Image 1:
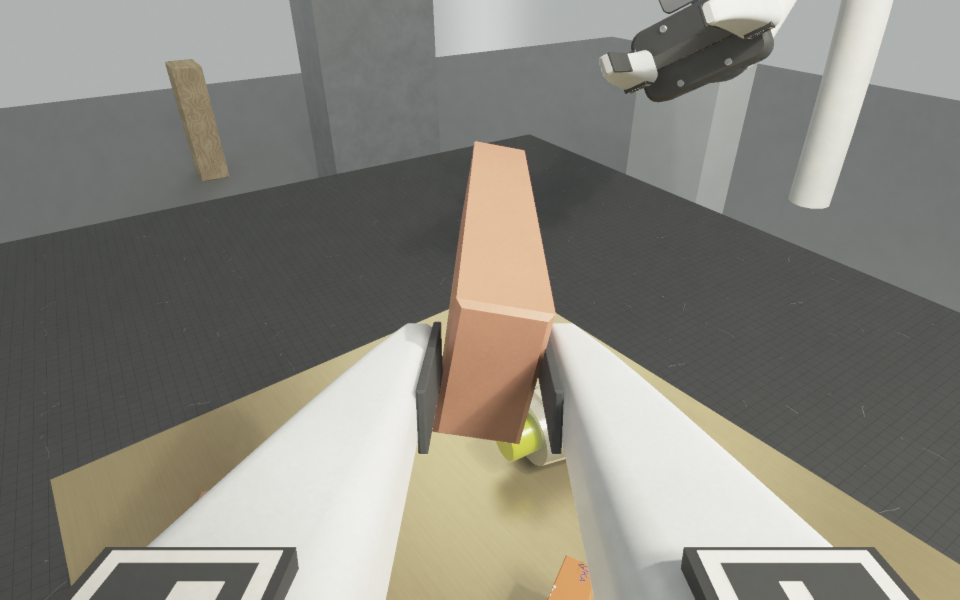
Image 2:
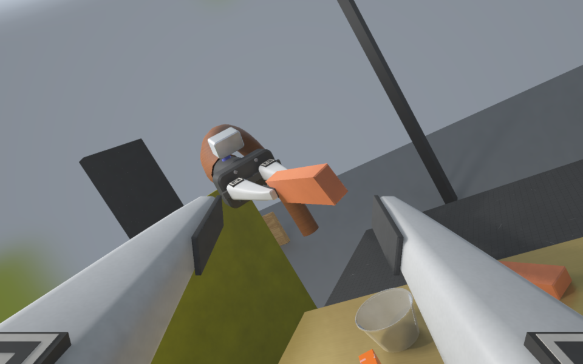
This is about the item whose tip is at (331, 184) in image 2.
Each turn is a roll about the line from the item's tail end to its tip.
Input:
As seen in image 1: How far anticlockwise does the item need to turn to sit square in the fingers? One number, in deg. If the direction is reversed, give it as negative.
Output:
11

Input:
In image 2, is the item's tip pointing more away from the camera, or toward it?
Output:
Toward
